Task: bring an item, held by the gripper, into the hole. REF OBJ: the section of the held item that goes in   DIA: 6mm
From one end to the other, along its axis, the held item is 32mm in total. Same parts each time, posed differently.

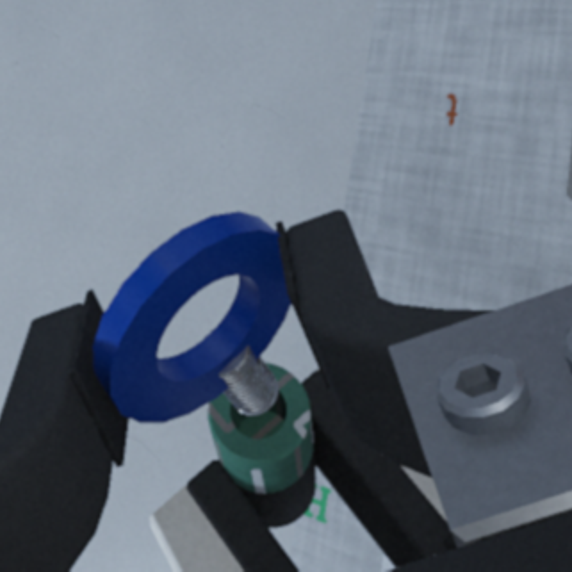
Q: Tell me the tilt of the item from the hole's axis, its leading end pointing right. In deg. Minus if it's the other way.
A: 12
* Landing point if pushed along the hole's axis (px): (256, 400)

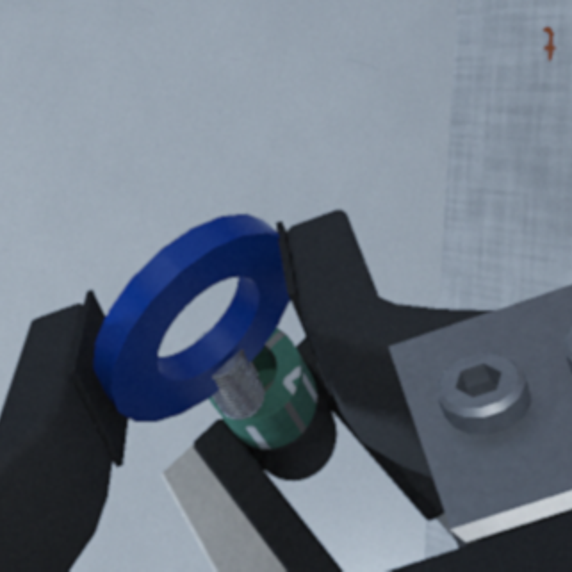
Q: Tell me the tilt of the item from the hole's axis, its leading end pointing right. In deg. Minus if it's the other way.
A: -4
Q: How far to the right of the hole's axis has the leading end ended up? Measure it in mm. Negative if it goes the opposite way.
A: -1.1
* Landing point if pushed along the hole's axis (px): (242, 398)
